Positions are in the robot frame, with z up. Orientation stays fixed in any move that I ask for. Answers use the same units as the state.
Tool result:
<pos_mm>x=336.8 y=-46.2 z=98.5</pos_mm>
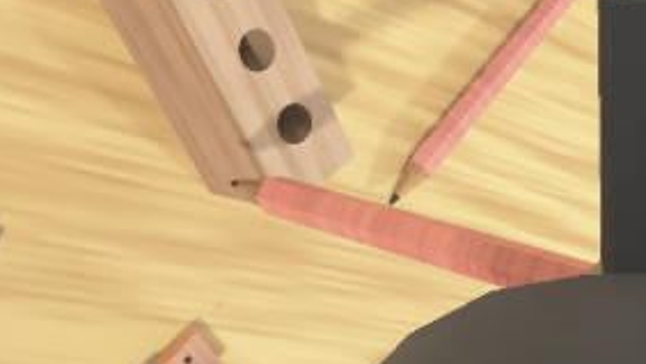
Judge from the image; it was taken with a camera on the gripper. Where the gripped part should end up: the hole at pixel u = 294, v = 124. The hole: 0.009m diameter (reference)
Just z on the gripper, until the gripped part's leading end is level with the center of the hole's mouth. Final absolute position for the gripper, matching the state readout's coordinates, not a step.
x=336.8 y=-46.2 z=88.5
